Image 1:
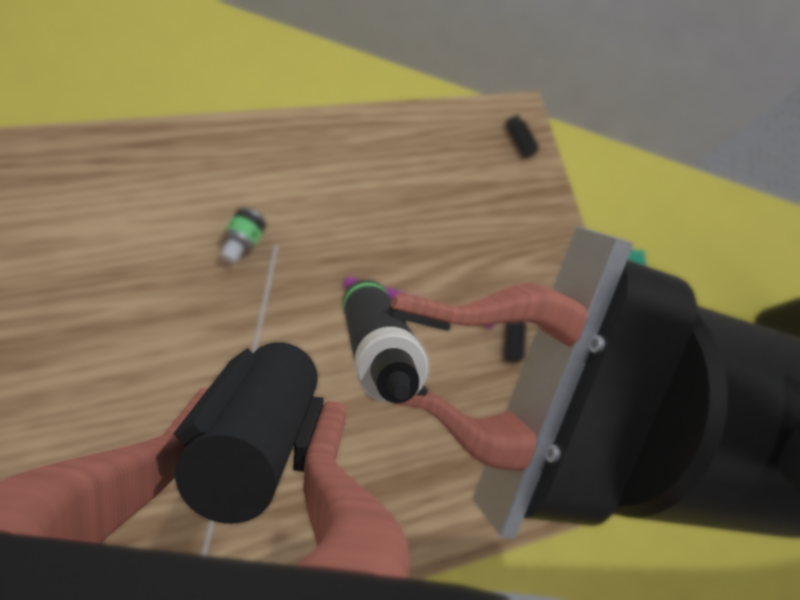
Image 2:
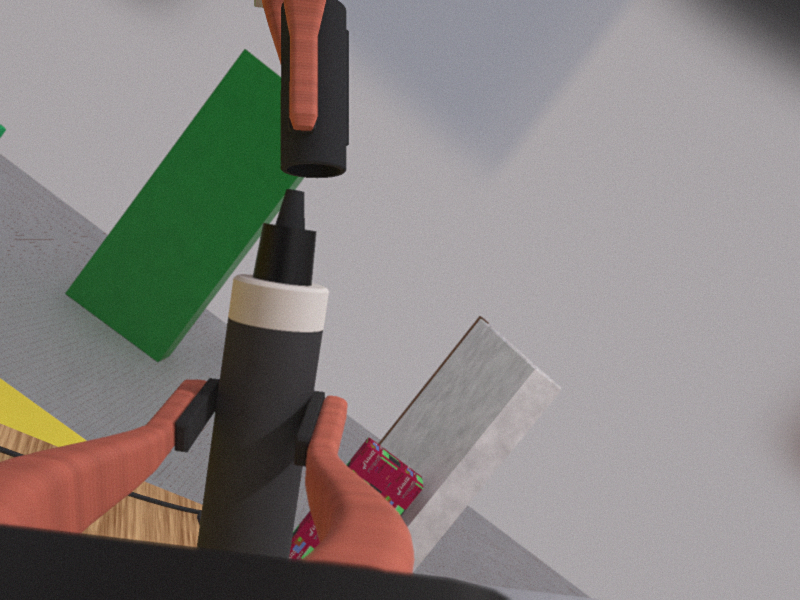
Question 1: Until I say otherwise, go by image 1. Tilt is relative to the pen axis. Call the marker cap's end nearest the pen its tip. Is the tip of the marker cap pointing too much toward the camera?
Yes
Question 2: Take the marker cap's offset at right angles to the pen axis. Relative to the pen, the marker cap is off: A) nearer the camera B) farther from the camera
A
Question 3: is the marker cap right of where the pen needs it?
no
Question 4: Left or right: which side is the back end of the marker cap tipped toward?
Left
